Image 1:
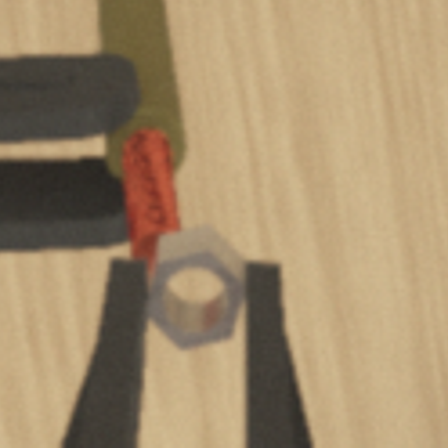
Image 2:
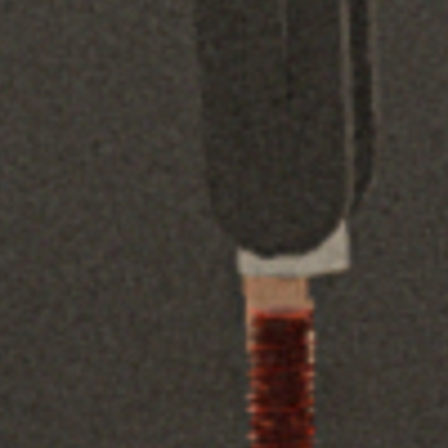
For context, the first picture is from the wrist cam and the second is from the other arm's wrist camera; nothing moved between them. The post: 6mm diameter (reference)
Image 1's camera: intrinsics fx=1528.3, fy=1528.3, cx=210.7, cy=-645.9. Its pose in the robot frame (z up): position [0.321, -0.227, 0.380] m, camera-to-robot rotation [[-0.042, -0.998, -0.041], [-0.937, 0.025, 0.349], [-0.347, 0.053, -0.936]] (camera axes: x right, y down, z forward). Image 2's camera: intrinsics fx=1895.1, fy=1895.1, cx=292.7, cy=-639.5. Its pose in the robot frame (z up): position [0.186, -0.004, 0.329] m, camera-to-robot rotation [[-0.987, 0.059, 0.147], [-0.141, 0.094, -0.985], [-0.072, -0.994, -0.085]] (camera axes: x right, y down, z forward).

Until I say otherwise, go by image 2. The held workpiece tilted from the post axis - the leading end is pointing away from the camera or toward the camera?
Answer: Away
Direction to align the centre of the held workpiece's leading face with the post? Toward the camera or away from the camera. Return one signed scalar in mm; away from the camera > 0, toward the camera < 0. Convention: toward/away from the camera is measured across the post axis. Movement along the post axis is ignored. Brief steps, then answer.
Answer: Image 2: leading end at (293, 267), post at (281, 308)
Image 1: leading end at (196, 271), post at (157, 254)
Let g be the gap along the axis, d the offset away from image 2's camera, and s the offset to the right in image 2
s ≈ 1.0 mm
In image 2 it looks 3.3 mm out along the axis: 1.0 g + 0.1 d = 3.3
In image 1 it looks 4.0 mm across the axis (right is positive): 0.99 d + 0.1 s = 4.0
Solving: g = 2.9 mm, d = 3.9 mm
Answer: -3.9
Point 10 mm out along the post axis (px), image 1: (163, 314)
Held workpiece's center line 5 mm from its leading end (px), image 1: (195, 300)
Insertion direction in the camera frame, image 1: [-0.10, -0.03, 0.99]
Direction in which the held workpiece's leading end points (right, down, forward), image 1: [0.02, 0.00, 1.00]
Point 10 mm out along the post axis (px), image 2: (281, 184)
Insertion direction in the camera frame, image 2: [0.01, 0.93, -0.36]
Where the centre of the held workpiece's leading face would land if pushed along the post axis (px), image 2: (293, 303)
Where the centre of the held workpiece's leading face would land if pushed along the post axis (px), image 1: (194, 254)
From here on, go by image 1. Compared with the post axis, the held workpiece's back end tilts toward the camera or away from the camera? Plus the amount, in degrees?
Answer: Toward, 2°
